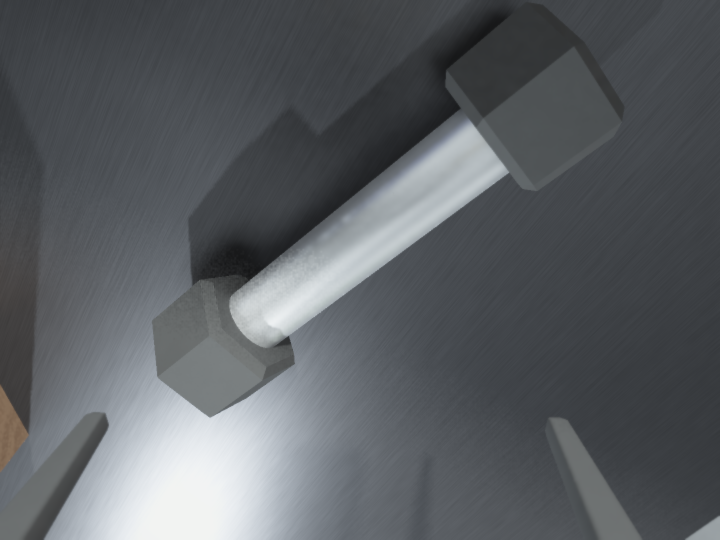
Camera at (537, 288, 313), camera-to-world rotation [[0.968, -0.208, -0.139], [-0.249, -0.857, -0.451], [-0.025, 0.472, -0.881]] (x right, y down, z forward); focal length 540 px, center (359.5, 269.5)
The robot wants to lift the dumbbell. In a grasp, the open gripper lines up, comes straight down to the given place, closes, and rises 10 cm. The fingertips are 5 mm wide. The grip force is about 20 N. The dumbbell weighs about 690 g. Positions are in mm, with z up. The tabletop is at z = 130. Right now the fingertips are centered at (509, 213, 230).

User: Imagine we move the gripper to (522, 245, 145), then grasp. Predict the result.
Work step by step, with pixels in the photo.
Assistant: Open fingertips: (216, 146) and (502, 145)
Their height above the table: 15 mm
Way in: a finger hits the dumbbell at (523, 166).
Answer: A finger hits the dumbbell on the way in.

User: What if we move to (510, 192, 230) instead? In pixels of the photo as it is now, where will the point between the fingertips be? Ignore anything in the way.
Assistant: (357, 489)

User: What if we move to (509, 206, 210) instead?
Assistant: (339, 383)

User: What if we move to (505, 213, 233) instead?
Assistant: (304, 436)

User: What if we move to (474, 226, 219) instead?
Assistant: (162, 369)

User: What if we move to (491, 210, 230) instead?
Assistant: (247, 445)

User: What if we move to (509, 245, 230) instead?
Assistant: (274, 291)

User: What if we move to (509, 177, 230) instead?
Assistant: (367, 533)
